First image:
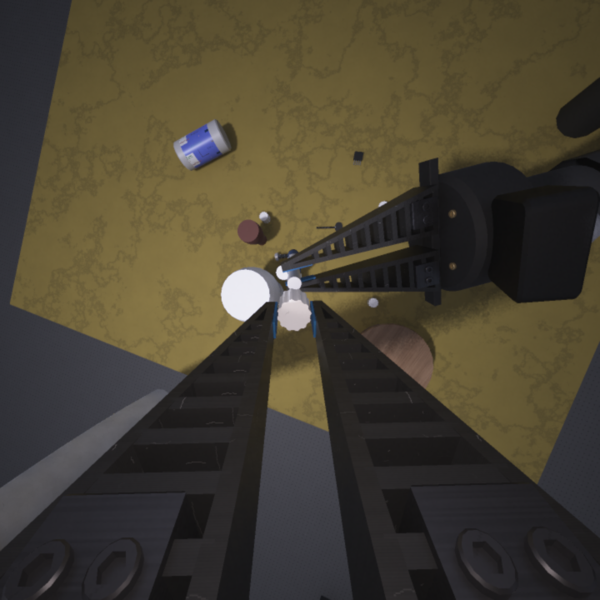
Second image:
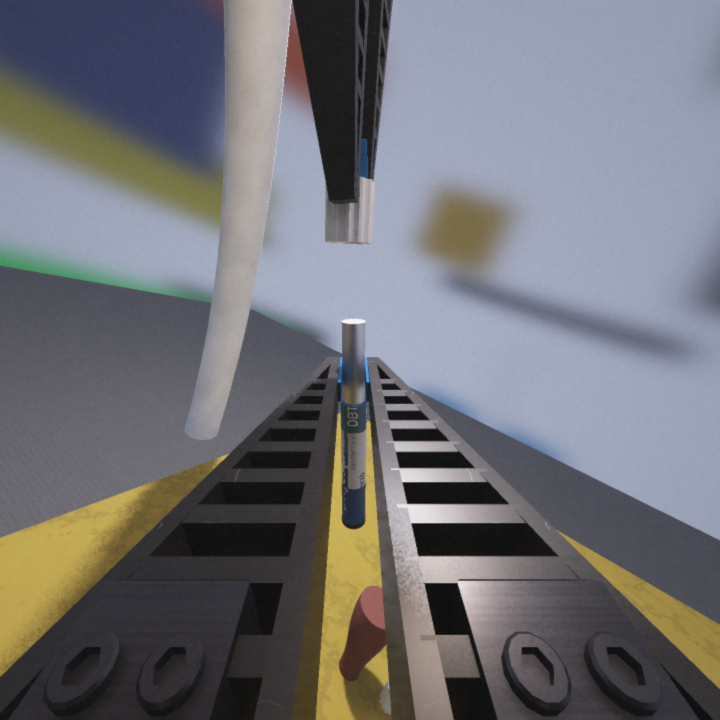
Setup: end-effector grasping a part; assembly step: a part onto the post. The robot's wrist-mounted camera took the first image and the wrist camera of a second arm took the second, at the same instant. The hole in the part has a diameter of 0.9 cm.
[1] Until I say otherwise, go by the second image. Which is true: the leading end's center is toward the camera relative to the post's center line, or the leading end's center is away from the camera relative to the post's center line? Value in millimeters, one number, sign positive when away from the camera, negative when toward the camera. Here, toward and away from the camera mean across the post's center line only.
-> +0.8
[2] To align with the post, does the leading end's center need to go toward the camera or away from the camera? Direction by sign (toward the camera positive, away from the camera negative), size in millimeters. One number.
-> +0.8
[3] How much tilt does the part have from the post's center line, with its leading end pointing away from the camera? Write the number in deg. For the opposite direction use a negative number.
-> 0
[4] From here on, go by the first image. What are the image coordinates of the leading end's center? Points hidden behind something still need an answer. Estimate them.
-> (294, 302)
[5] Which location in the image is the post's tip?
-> (294, 283)
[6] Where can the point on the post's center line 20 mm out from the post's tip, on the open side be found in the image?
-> (294, 294)
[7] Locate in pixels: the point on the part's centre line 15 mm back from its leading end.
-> (294, 313)
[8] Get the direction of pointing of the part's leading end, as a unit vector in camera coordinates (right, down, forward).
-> [-0.01, -0.33, 0.94]
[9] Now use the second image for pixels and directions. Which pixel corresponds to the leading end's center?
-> (348, 242)
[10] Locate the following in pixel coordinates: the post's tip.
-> (353, 321)
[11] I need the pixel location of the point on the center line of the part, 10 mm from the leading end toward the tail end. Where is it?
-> (349, 210)
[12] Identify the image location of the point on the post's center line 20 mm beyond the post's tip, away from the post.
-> (353, 263)
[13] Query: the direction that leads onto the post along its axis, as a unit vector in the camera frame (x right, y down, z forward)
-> [0.00, 0.95, 0.31]
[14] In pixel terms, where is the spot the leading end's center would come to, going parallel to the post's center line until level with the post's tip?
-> (348, 320)
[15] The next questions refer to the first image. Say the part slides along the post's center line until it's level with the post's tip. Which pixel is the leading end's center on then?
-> (293, 286)
